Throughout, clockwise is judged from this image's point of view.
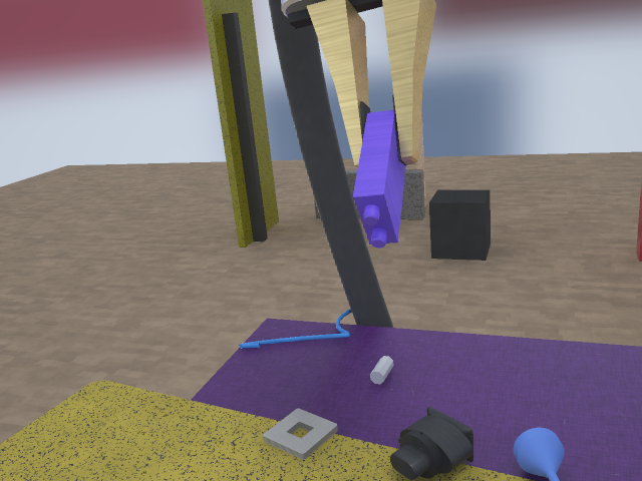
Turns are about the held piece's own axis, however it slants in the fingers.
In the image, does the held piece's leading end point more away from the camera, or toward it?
toward
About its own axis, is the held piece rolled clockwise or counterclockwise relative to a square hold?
clockwise
